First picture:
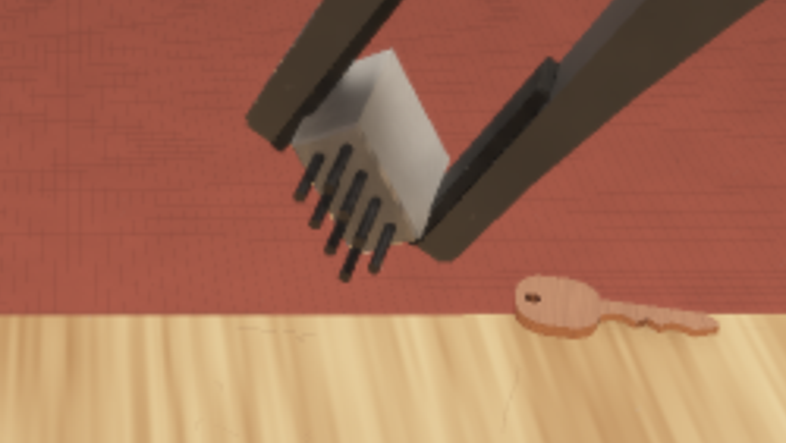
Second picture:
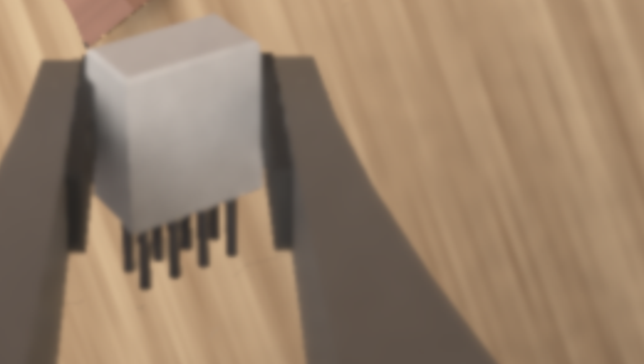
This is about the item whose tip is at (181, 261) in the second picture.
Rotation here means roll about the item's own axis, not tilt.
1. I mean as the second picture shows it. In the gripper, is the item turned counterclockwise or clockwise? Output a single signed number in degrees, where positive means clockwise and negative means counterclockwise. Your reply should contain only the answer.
-30

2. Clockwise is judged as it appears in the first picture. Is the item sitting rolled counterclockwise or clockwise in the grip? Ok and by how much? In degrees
30° clockwise

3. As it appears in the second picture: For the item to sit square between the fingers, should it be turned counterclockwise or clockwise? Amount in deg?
30° clockwise

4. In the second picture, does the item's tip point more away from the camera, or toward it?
Away
